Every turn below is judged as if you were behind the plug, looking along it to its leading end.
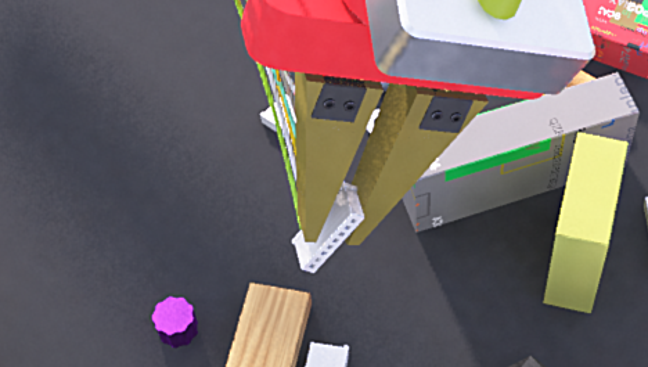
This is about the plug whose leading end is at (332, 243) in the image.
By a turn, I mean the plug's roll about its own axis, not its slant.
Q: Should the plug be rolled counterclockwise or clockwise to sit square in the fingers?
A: Clockwise

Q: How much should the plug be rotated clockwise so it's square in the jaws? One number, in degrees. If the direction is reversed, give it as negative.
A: +19
